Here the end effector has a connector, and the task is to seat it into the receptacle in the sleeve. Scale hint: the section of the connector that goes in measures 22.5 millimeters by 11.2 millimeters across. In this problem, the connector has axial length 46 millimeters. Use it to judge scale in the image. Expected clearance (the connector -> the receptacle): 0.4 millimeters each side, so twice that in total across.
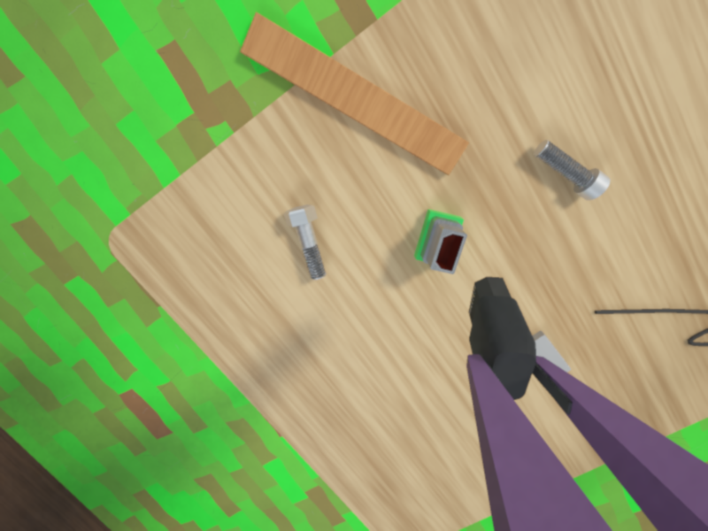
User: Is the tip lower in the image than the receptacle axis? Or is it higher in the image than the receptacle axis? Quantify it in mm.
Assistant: 0.4 mm higher

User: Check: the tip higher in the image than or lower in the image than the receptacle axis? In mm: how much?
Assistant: 0.4 mm higher

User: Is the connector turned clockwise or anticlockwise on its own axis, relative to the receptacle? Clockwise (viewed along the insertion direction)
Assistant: Anticlockwise

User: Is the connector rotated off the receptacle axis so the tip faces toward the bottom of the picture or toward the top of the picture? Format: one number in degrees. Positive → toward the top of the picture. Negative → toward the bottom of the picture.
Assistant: 11

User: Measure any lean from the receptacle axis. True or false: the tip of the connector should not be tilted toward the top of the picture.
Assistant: True

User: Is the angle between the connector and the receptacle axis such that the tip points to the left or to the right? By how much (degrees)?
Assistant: 5° right

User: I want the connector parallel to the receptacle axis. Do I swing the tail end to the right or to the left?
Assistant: Right

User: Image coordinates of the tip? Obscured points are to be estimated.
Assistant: (484,298)

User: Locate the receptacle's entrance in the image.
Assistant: (448,252)

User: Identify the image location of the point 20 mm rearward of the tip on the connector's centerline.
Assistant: (493,326)

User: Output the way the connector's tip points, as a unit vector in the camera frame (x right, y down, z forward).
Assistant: [0.11, -0.50, 0.86]

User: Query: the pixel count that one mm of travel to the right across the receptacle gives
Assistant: 1.6

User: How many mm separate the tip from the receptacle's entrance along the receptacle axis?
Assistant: 70.6 mm

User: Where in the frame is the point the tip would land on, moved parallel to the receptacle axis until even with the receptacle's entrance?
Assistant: (448,251)

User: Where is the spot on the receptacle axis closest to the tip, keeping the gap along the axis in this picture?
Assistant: (484,298)

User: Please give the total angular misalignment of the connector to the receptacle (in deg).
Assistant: 12
